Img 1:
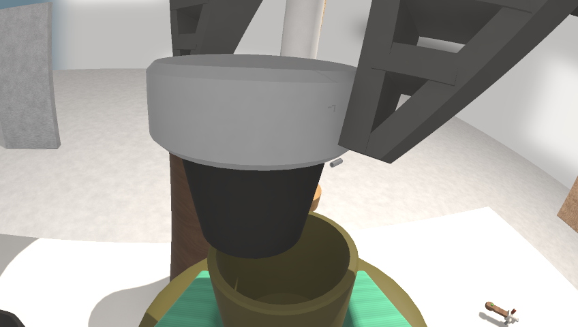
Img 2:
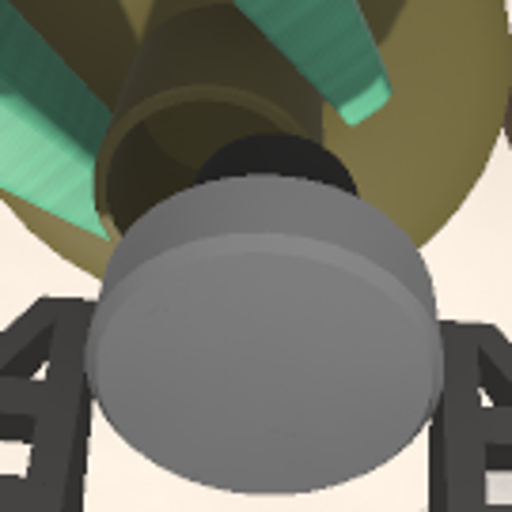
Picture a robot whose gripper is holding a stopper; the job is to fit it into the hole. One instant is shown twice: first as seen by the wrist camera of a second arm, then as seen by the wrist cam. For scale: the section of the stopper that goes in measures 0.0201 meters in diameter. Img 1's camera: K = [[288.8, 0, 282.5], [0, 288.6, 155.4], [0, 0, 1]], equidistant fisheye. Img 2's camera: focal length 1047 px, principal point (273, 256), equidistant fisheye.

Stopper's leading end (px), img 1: (252, 224)
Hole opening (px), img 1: (282, 250)
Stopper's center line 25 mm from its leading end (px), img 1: (257, 63)
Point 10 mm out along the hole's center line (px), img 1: (282, 196)
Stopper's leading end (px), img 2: (274, 205)
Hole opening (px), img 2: (208, 195)
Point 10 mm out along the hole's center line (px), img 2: (200, 247)
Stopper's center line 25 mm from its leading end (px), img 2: (263, 382)
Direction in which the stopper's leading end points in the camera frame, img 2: [0.04, -0.60, 0.80]
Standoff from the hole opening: 2 mm
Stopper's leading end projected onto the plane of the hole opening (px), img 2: (274, 197)
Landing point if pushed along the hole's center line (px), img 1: (252, 232)

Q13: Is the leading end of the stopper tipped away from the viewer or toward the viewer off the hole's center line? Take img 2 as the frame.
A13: Toward

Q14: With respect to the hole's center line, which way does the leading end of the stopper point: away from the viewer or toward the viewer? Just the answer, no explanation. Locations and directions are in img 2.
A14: Toward

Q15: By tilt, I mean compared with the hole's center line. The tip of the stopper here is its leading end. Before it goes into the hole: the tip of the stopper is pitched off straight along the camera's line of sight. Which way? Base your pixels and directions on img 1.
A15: Toward the lens

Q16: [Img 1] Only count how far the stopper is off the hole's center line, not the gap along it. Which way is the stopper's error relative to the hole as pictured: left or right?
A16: Left

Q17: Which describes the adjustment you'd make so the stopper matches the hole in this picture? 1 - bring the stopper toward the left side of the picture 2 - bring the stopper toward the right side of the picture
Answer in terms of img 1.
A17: 2
